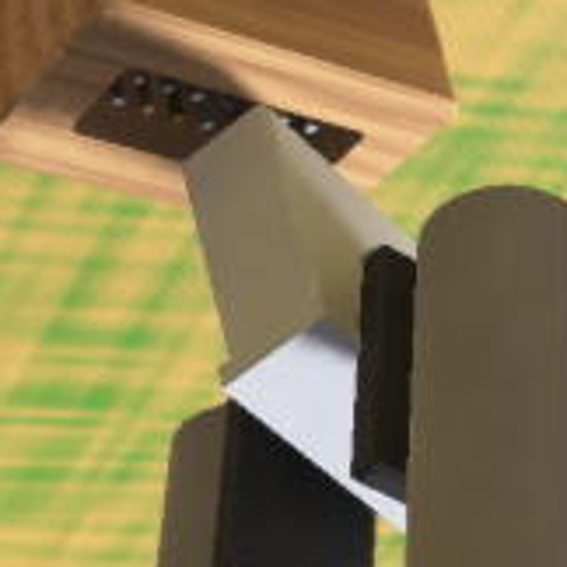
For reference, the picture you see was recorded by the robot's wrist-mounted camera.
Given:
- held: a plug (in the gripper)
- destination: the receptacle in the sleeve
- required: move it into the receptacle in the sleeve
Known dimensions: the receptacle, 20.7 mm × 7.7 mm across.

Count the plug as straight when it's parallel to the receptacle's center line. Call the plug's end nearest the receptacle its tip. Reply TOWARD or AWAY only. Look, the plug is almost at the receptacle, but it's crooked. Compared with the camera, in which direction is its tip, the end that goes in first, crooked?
AWAY

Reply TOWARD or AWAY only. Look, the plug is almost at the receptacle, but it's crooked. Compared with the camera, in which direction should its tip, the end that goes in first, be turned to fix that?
TOWARD

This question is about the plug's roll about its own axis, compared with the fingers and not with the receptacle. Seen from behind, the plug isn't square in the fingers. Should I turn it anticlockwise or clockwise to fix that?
anticlockwise

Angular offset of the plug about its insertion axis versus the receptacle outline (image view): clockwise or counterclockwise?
clockwise

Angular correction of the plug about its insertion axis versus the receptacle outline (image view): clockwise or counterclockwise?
counterclockwise

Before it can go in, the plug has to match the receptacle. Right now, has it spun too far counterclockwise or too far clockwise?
clockwise

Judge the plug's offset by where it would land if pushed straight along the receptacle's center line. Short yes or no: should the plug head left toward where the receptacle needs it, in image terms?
Yes

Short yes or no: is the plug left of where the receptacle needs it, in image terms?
No

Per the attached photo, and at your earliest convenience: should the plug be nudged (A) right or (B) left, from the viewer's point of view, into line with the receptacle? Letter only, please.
B

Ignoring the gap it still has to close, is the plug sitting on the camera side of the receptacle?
No

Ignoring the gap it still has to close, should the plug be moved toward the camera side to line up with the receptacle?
Yes

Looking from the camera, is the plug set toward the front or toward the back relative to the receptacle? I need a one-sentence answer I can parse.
It is set toward the back.
